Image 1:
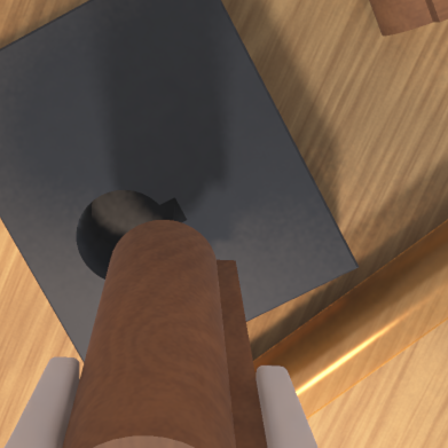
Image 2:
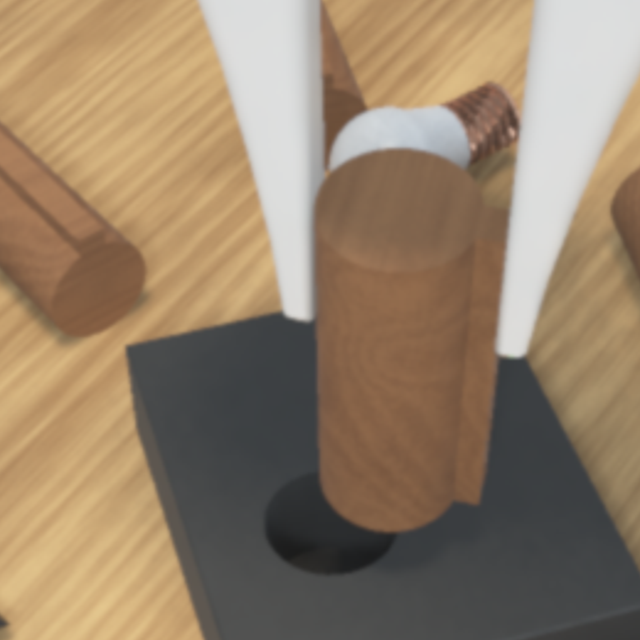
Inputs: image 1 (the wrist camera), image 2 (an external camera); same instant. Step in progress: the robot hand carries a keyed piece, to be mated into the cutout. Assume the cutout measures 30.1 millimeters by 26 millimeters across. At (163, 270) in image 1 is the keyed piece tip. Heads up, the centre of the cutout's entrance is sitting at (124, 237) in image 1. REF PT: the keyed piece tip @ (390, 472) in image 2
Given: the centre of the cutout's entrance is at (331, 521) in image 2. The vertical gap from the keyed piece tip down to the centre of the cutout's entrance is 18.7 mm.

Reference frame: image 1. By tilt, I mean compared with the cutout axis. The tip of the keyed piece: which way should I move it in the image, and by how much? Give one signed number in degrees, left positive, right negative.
-2°
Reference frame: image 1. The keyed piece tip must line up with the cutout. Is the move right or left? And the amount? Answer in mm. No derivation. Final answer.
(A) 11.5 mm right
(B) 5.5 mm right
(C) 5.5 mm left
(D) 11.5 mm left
D
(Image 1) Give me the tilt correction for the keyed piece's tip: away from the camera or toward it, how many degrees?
Away from the camera, 5°
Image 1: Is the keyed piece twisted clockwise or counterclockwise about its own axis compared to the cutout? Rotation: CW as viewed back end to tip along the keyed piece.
Clockwise
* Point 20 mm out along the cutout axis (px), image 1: (114, 265)
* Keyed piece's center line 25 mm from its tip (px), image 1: (159, 329)
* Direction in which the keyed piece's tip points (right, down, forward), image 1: [0.01, -0.21, 0.98]
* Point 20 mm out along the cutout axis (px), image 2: (330, 452)
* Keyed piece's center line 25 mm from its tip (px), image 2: (393, 388)
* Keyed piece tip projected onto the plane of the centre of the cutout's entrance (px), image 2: (388, 536)
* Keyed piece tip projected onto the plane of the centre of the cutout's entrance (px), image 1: (167, 243)
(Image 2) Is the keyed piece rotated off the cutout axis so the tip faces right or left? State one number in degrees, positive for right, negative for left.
0
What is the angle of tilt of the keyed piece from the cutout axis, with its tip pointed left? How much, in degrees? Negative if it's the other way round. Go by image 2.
0
